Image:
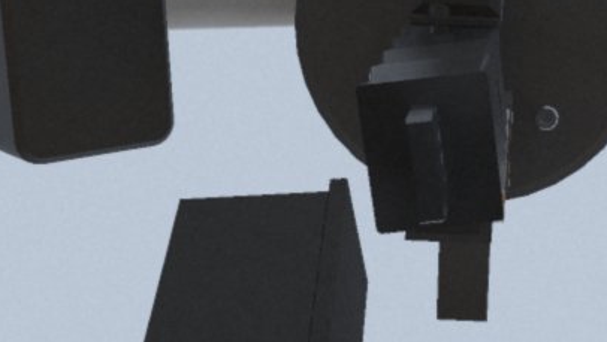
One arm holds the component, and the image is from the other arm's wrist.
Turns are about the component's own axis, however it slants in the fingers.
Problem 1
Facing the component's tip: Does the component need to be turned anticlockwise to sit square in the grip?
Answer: No
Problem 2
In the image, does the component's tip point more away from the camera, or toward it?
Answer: Toward
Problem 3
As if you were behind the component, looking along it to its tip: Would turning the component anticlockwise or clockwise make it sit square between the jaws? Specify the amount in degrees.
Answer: 9 deg anticlockwise
